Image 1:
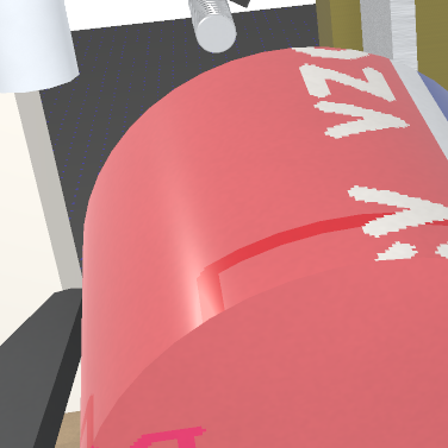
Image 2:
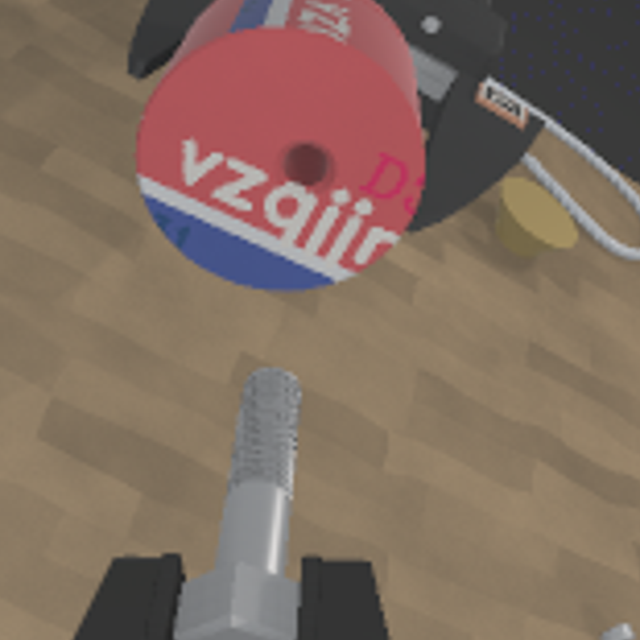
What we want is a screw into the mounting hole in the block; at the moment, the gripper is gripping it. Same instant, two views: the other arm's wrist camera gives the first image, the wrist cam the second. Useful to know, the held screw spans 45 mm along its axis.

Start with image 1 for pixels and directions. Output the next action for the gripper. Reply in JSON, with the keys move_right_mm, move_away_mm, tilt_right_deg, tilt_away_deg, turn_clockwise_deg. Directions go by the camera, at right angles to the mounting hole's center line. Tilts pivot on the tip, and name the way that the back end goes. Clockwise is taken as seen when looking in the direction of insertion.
{"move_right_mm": -0.1, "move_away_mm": -0.2, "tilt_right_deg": 0, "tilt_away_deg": 0, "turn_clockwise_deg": 0}
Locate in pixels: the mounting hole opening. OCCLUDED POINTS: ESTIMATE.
(265, 233)
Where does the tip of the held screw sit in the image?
(216, 34)
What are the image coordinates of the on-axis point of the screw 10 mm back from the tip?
(211, 15)
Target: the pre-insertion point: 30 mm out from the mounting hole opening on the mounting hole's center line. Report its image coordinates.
(239, 130)
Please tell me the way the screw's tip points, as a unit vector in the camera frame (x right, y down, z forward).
[0.20, 0.60, -0.77]
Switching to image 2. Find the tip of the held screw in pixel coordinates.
(272, 389)
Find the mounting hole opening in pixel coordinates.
(305, 169)
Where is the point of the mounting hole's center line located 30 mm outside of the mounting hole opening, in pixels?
(294, 243)
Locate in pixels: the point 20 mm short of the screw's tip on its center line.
(259, 492)
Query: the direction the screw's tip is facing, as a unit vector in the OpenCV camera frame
[-0.01, -0.55, 0.84]
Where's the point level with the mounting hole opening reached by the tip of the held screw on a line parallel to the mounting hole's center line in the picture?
(304, 169)
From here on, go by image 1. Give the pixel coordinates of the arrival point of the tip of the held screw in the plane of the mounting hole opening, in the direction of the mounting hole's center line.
(266, 234)
